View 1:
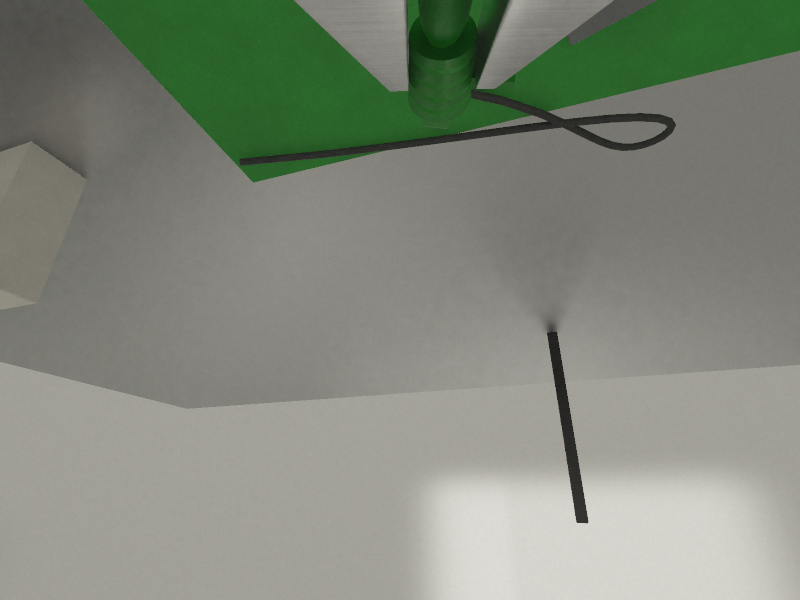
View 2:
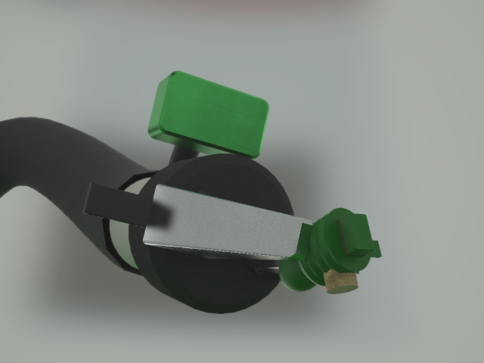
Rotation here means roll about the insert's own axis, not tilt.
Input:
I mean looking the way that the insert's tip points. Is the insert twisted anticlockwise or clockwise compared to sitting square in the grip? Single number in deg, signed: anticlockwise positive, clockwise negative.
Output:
-11

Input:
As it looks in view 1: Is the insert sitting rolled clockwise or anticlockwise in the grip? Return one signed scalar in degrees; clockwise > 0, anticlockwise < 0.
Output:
11

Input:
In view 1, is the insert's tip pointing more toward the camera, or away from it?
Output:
away
